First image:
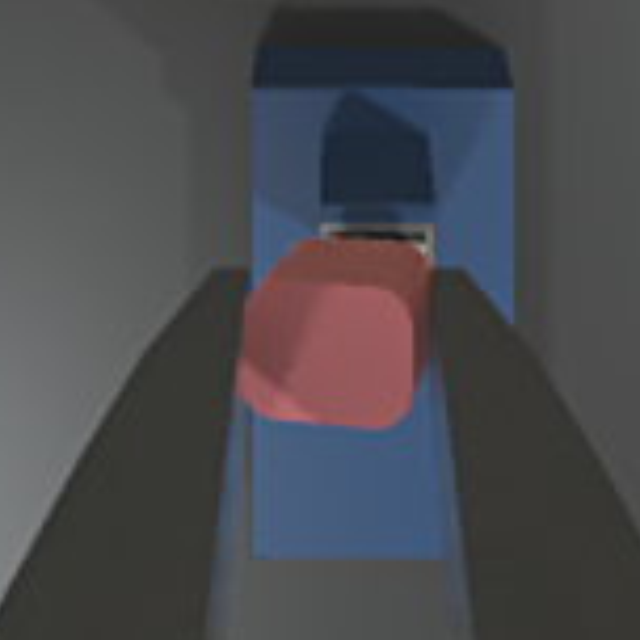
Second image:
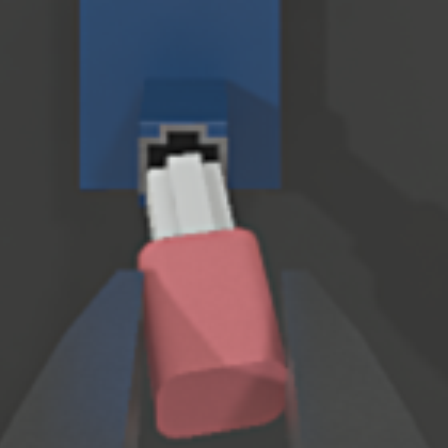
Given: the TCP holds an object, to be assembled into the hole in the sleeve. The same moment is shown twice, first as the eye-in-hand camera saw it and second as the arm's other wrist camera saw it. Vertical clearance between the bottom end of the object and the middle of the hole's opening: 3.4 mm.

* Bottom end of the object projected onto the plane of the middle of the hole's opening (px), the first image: [377, 253]

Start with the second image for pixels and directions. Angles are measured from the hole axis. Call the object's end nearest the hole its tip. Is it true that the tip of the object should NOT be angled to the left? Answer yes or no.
yes

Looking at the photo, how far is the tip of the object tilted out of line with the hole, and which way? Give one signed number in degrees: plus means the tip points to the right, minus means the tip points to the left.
-10°
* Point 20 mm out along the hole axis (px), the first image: [381, 366]
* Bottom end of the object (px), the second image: [182, 180]
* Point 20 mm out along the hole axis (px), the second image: [180, 233]
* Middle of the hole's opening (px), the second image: [183, 165]
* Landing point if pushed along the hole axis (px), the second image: [183, 170]

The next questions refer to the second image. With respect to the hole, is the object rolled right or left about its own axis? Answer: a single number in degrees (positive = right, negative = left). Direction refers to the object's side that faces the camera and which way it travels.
0
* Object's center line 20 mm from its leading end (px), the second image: [203, 291]
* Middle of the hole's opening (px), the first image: [377, 260]

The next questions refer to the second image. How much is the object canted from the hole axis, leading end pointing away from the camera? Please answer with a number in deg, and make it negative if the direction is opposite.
-19

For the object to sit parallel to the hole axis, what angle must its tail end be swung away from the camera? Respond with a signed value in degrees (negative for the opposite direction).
-19
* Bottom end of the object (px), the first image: [378, 269]
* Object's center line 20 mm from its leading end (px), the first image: [351, 311]

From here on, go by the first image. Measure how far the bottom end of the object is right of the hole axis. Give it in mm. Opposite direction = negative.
0.0

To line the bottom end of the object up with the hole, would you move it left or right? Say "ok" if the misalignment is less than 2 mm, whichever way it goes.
ok
